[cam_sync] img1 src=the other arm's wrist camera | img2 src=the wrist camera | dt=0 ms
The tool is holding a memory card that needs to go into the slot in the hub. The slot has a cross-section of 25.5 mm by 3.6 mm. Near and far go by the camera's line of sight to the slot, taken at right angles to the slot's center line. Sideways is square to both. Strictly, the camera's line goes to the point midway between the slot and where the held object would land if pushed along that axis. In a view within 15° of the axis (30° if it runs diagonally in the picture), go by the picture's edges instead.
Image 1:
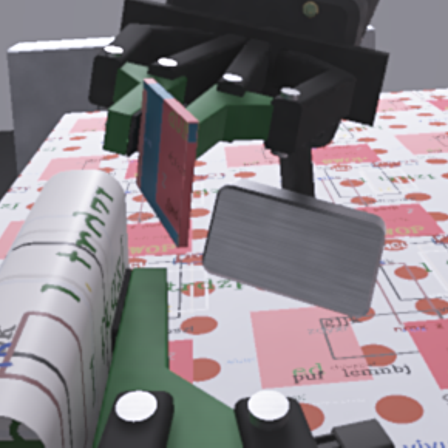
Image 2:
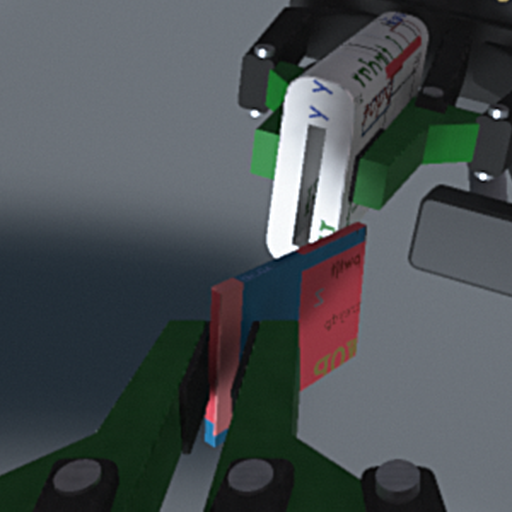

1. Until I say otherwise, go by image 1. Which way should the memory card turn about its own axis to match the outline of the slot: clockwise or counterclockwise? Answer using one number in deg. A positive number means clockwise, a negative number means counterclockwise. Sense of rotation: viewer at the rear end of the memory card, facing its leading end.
7

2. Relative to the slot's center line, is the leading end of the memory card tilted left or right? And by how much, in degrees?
Right, 20°

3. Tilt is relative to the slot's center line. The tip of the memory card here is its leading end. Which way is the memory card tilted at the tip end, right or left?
Right

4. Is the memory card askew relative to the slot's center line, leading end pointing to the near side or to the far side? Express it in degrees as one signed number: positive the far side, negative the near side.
-8

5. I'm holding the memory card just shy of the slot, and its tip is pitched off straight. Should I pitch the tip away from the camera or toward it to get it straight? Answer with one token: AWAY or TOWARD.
AWAY

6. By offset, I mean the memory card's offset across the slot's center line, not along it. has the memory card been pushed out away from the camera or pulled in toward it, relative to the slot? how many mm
pulled in toward the camera, 11.6 mm

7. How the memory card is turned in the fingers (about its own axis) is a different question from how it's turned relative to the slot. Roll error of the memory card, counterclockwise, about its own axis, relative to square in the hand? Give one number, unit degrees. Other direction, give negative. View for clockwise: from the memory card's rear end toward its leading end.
-6
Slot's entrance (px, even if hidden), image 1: (89, 268)
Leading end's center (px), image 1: (188, 186)
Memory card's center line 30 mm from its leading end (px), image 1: (146, 134)
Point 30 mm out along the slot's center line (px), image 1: (116, 187)
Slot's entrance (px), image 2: (308, 188)
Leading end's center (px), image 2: (357, 288)
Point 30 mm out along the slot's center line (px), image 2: (234, 270)
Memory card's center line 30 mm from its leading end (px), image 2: (223, 363)
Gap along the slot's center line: 13.9 mm
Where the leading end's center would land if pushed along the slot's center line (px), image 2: (381, 249)
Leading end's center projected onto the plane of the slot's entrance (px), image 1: (183, 224)
